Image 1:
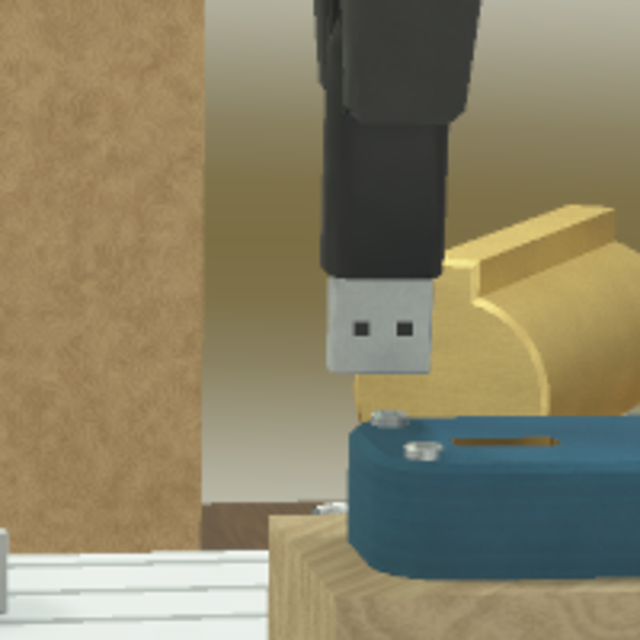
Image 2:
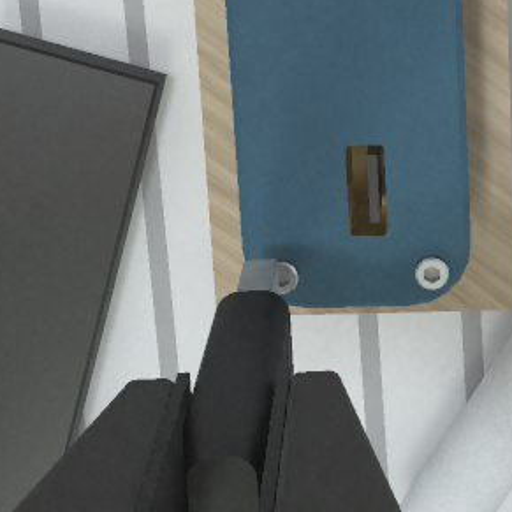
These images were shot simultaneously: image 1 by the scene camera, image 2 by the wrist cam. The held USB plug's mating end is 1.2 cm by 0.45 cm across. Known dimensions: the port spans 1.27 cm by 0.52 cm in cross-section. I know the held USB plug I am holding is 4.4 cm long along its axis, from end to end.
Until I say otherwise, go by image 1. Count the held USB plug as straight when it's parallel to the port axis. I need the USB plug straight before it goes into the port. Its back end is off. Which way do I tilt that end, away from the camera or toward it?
Away from the camera.
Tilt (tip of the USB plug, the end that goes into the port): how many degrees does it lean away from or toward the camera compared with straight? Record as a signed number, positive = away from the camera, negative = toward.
3°
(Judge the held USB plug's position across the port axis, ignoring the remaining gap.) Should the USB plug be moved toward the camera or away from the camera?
toward the camera
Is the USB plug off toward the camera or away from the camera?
away from the camera
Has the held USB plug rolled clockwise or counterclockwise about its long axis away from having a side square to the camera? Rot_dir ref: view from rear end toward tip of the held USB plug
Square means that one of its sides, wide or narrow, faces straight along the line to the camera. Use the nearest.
counterclockwise
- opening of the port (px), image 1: [505, 441]
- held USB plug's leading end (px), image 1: [378, 371]
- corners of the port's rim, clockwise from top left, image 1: [448, 438], [552, 437], [563, 445], [457, 446]
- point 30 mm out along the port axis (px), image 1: [512, 187]
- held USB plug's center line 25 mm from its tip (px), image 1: [385, 164]
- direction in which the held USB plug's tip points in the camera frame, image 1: [-0.05, 0.96, 0.29]
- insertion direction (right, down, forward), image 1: [-0.04, 0.97, 0.24]
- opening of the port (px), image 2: [366, 190]
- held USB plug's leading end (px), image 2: [263, 302]
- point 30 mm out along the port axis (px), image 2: [355, 284]
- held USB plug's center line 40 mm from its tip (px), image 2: [229, 482]
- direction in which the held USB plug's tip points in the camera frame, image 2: [0.00, -0.15, 0.99]
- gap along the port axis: 0.0061 m
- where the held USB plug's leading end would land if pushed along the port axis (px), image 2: [269, 282]
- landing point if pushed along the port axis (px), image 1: [377, 421]
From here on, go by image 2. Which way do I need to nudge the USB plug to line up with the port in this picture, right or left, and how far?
Right, 10.2 mm
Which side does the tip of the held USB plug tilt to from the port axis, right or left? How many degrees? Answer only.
left, 3°
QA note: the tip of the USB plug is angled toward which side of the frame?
Left
